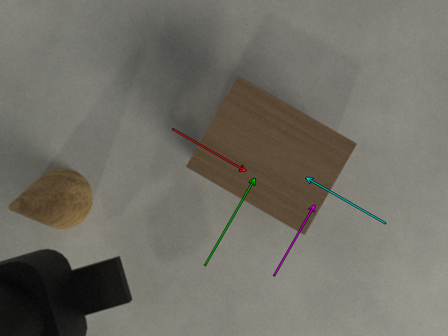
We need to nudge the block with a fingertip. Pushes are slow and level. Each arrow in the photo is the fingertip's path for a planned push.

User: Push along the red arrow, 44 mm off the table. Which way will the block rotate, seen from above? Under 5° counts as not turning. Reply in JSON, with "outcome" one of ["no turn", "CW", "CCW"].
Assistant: {"outcome": "CCW"}
